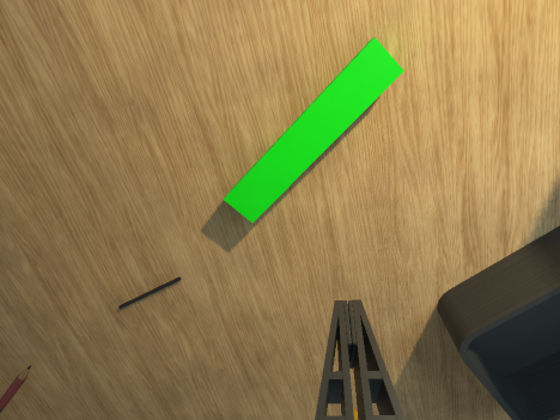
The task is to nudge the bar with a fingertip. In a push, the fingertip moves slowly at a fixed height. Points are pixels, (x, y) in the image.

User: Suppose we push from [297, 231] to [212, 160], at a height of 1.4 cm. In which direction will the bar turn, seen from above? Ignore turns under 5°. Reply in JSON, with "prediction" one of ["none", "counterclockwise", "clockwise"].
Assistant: {"prediction": "clockwise"}
